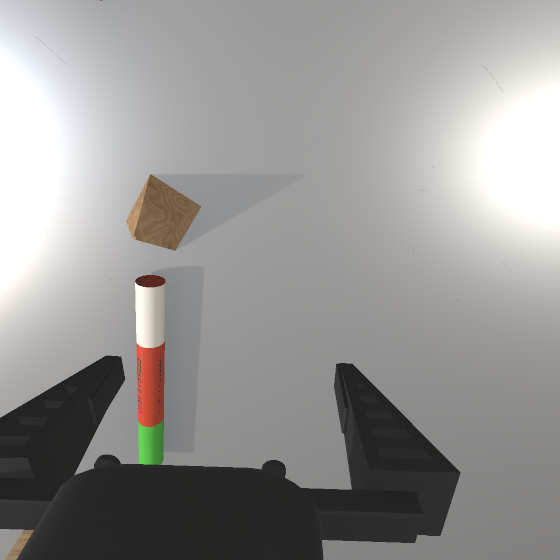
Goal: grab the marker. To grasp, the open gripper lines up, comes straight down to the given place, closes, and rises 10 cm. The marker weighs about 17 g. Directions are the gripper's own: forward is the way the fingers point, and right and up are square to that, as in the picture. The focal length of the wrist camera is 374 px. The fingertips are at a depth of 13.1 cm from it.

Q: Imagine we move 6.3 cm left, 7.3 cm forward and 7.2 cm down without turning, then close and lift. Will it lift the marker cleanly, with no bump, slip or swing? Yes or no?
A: No

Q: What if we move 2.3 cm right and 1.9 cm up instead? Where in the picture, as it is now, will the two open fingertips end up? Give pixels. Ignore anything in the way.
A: (185, 323) and (410, 330)

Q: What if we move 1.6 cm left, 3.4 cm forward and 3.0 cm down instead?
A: (126, 374) and (285, 379)

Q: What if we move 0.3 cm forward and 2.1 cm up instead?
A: (118, 310) and (339, 317)

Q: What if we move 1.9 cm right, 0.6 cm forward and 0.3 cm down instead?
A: (183, 366) and (384, 373)

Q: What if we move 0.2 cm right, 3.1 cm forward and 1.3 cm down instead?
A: (159, 347) and (328, 353)

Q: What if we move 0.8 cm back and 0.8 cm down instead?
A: (117, 401) and (335, 409)

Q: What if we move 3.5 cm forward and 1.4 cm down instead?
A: (159, 344) and (323, 349)

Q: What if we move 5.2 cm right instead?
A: (270, 372) and (483, 379)
